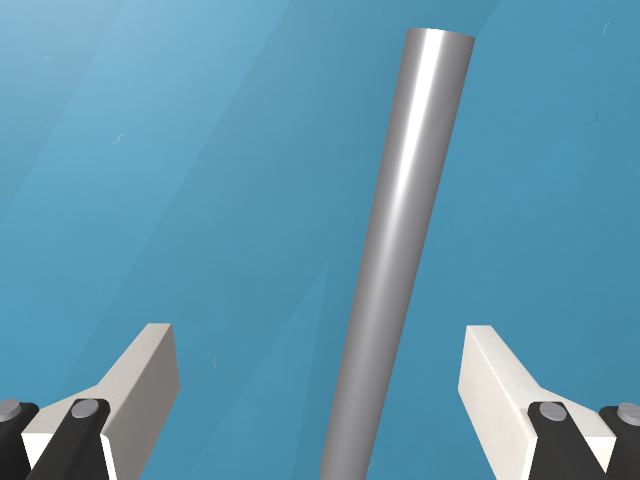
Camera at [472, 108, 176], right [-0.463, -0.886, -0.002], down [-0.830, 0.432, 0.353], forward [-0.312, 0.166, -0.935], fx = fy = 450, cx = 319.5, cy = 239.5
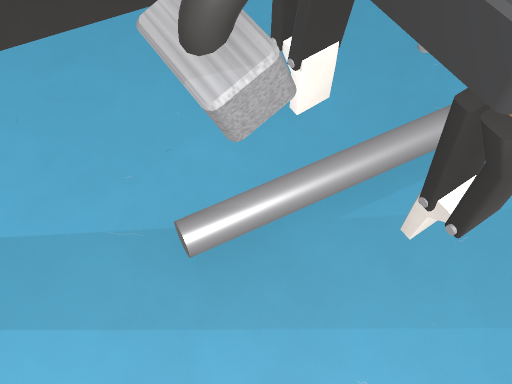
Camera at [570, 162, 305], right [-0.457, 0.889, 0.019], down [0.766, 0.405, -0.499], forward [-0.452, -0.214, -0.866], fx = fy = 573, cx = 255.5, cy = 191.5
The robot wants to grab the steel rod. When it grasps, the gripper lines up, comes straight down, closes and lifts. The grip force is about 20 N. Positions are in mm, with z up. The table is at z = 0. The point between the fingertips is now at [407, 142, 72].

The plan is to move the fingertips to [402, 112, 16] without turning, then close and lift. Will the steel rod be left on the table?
Yes.

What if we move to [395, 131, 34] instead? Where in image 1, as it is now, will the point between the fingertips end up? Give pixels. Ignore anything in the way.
[361, 308]

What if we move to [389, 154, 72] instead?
[310, 421]
